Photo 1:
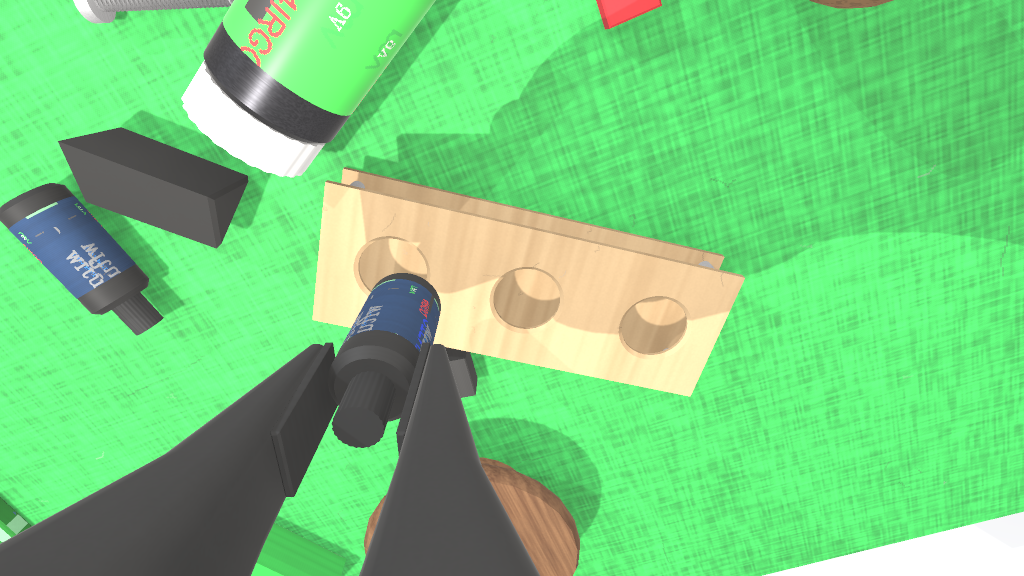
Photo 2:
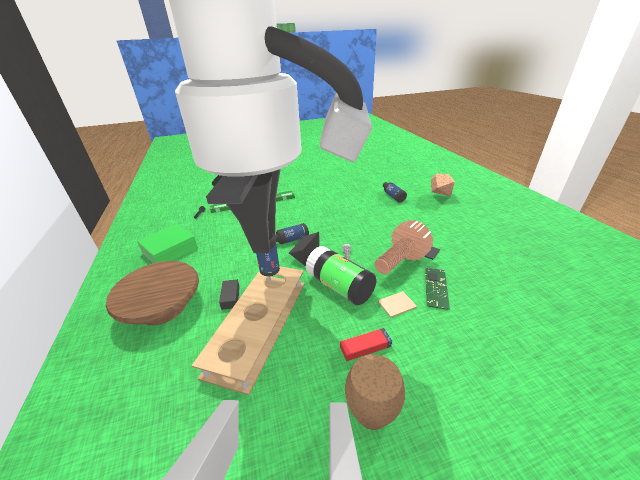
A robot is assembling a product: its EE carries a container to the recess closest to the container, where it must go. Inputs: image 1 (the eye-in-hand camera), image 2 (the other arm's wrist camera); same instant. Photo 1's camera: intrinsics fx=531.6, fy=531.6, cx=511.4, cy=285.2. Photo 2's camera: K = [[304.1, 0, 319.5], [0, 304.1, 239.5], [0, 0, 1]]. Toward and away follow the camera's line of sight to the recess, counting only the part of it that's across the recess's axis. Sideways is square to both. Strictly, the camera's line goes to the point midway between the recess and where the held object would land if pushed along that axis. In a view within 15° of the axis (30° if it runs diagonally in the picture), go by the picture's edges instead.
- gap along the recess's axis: 20 mm
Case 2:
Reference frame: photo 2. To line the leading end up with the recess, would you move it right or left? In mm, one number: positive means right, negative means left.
3
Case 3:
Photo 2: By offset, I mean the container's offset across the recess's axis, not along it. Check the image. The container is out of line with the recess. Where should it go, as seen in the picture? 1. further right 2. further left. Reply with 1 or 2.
1
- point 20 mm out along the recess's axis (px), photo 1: (377, 299)
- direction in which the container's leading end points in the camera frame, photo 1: [-0.01, -0.42, 0.91]
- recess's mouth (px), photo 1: (392, 272)
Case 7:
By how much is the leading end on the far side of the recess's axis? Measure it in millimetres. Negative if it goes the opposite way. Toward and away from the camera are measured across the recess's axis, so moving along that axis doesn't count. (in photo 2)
-8
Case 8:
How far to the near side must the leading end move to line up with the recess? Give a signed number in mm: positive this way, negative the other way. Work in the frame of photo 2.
-8
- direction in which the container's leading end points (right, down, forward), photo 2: [0.04, 0.82, 0.57]
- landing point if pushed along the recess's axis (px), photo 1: (417, 274)
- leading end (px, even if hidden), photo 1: (406, 302)
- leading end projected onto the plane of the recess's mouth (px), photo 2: (272, 285)
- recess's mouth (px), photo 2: (274, 280)
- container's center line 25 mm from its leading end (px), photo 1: (388, 348)
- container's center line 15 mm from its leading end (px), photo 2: (268, 259)
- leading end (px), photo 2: (269, 271)
